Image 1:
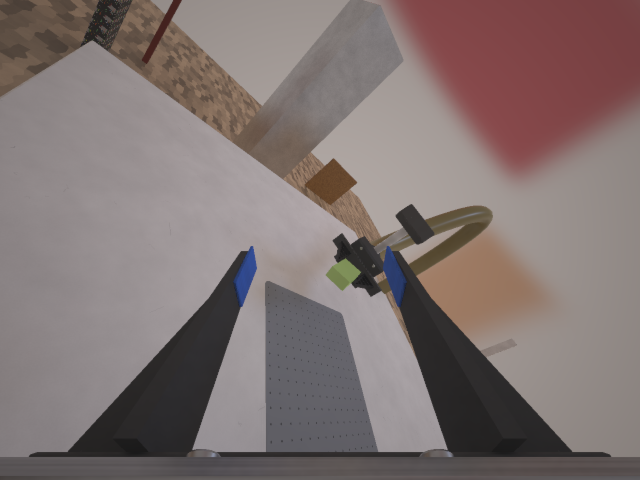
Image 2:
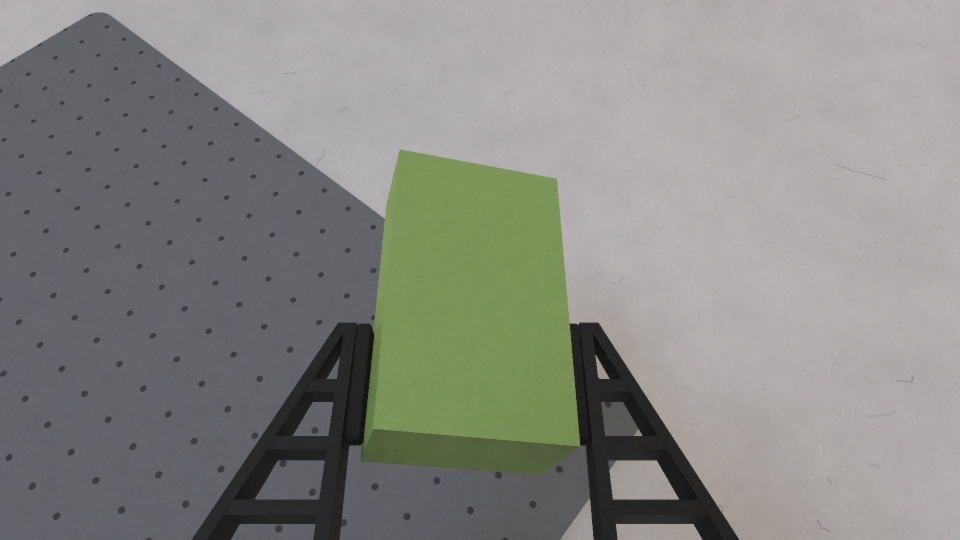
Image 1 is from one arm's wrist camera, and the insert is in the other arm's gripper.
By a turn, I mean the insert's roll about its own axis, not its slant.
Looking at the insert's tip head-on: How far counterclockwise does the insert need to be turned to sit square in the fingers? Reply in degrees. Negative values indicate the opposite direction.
-15

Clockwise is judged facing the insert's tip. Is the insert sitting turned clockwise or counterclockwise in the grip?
counterclockwise
